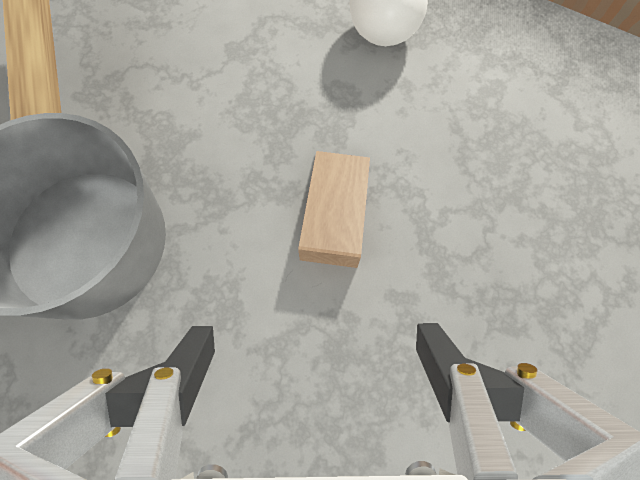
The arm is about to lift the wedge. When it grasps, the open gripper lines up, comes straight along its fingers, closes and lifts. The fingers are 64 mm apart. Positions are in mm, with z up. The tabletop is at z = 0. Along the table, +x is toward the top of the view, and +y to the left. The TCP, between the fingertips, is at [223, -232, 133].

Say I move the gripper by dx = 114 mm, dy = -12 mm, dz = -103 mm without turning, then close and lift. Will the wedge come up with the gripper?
No

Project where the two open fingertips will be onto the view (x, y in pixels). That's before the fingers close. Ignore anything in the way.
[282, 168] and [387, 167]

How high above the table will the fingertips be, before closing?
30 mm
